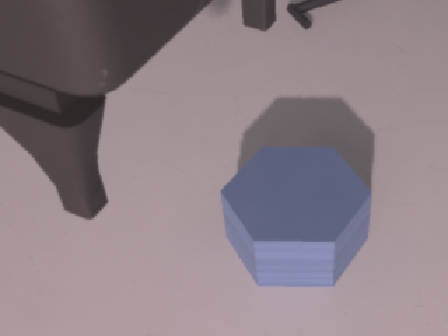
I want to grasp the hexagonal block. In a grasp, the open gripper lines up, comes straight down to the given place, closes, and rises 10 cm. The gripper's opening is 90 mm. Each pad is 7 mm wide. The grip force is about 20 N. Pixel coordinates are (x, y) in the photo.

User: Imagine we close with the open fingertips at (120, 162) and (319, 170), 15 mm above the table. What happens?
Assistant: A finger hits the hexagonal block on the way in.
